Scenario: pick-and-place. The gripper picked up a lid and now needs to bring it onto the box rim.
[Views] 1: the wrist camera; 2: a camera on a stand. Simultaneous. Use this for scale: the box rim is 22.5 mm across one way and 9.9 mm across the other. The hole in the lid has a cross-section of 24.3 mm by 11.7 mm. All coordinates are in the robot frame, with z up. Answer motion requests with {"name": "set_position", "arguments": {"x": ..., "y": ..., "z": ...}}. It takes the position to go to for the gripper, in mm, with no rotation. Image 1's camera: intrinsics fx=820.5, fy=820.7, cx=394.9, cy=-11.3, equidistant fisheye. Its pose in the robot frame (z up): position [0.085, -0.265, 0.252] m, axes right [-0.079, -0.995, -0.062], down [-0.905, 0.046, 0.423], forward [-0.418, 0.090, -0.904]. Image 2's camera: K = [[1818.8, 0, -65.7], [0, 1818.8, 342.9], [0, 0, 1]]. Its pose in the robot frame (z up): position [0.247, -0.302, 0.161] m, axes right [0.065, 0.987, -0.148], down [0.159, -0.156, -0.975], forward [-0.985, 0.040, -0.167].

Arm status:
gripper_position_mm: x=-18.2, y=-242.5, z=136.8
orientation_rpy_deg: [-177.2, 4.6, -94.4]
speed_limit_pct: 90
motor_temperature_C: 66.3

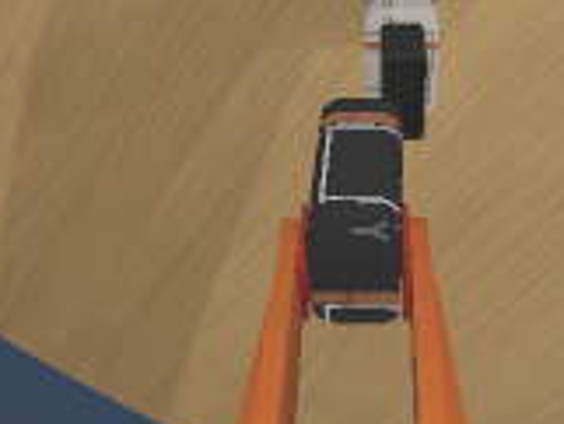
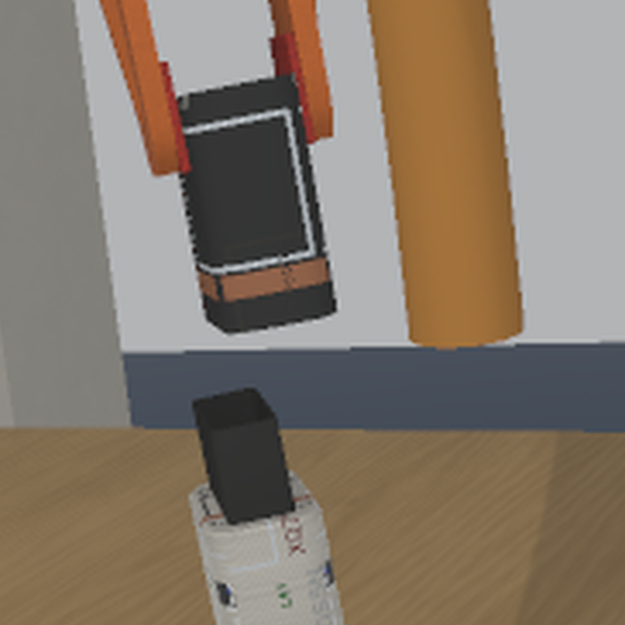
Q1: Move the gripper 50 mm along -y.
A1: {"name": "set_position", "arguments": {"x": -18.2, "y": -292.5, "z": 136.8}}
